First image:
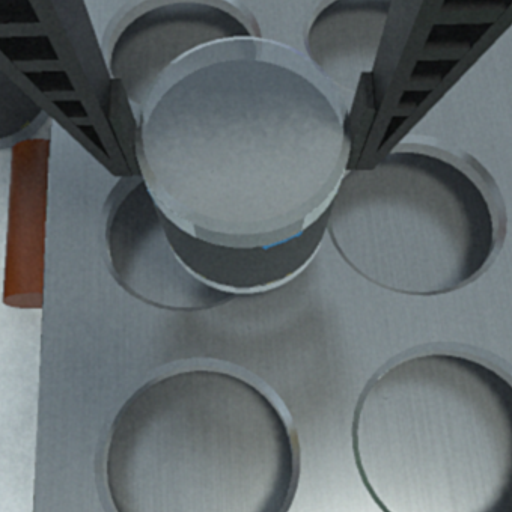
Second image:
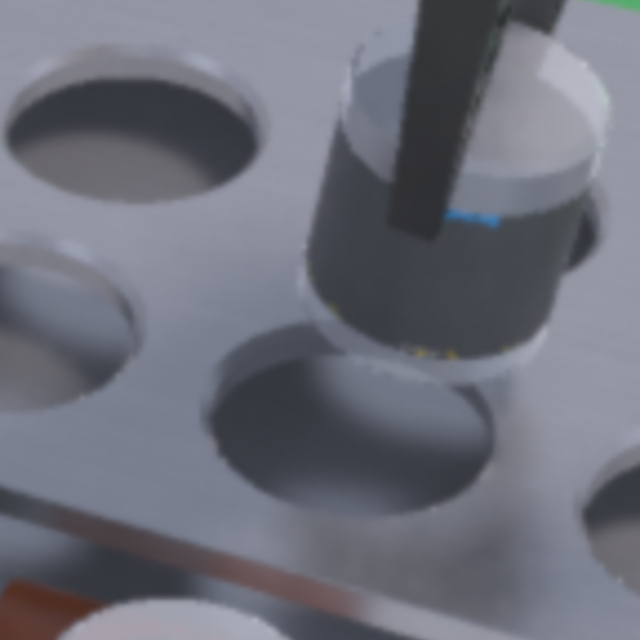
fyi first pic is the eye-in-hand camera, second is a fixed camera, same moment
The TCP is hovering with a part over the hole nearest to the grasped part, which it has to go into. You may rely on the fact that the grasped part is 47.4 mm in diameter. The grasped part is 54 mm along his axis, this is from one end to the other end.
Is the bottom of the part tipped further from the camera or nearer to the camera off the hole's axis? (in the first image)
Further
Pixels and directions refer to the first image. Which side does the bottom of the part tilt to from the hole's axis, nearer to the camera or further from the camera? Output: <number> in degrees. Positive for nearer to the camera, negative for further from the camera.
-7
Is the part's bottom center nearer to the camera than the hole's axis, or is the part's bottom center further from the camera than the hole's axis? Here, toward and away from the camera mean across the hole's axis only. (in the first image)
Nearer
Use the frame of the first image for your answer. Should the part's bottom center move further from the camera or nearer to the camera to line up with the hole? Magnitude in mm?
Further, 7.3 mm
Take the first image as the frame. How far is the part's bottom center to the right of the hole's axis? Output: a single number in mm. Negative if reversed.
17.5
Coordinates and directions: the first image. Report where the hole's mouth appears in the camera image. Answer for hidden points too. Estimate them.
x=188, y=225
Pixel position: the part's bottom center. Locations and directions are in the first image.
x=244, y=217
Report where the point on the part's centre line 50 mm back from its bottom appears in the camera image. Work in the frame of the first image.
x=242, y=136
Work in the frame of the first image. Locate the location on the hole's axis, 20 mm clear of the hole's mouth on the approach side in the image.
x=181, y=194
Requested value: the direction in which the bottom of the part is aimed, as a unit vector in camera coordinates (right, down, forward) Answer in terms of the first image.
[0.01, 0.24, 0.97]
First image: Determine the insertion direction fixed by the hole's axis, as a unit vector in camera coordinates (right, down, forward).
[0.02, 0.35, 0.94]
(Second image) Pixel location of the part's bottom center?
x=420, y=307
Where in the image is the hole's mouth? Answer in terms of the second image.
x=352, y=415
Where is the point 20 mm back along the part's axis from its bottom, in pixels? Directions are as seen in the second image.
x=442, y=227
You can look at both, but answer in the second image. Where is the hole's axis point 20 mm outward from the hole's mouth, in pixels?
x=361, y=334
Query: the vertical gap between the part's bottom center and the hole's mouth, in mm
15.3 mm
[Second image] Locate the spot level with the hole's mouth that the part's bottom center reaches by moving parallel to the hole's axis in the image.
x=413, y=368
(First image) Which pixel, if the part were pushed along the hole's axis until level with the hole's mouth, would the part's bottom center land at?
x=245, y=239
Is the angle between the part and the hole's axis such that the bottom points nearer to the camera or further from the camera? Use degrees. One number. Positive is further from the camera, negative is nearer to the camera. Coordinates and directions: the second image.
2
